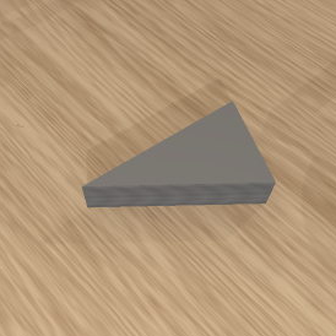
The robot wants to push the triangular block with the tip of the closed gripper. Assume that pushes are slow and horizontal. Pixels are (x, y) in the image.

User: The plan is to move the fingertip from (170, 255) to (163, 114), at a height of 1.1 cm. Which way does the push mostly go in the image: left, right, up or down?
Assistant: up

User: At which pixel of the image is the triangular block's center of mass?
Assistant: (196, 166)

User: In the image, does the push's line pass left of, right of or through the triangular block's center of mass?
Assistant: Left of it

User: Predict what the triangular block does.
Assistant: It slides, and turns clockwise by about 65° (seen from above).
